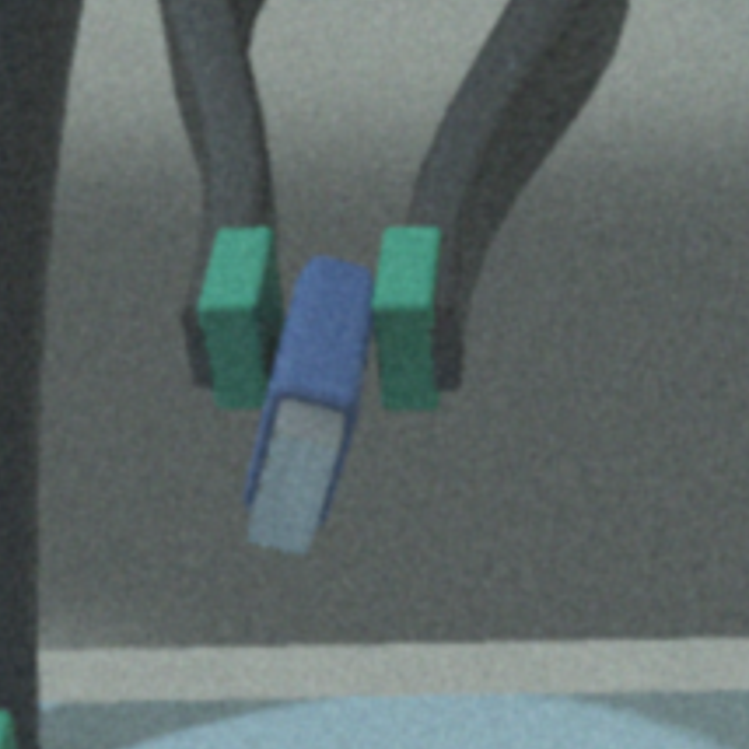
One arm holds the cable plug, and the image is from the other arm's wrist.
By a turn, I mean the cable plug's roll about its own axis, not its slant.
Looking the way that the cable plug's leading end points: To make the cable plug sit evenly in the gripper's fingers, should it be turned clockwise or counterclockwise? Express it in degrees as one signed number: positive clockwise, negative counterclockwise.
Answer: 18
